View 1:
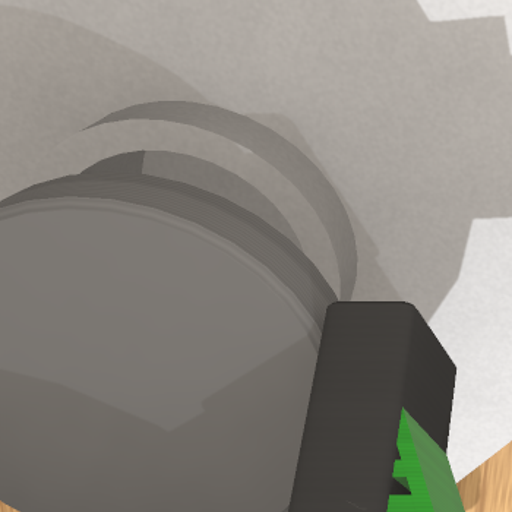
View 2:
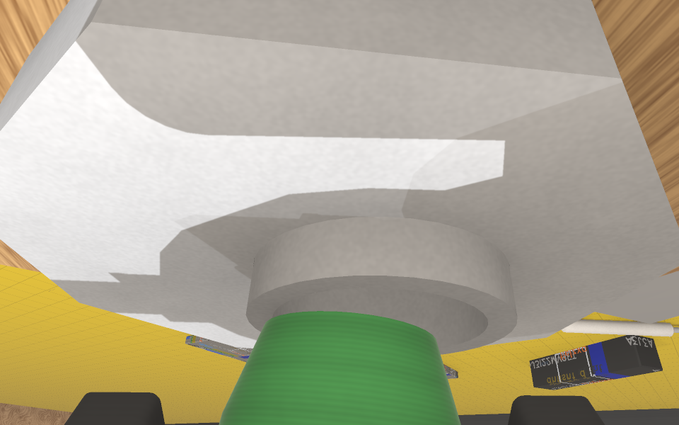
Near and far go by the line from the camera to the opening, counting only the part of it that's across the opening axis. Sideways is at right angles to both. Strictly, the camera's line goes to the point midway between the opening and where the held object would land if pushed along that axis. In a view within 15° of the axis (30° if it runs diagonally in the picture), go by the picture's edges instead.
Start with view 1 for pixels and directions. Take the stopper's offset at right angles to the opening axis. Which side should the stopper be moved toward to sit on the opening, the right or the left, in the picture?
left

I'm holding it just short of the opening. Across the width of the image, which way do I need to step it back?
To the left.

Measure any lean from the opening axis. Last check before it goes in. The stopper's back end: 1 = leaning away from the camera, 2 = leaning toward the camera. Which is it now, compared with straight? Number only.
2

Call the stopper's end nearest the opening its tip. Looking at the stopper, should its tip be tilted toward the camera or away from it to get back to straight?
toward
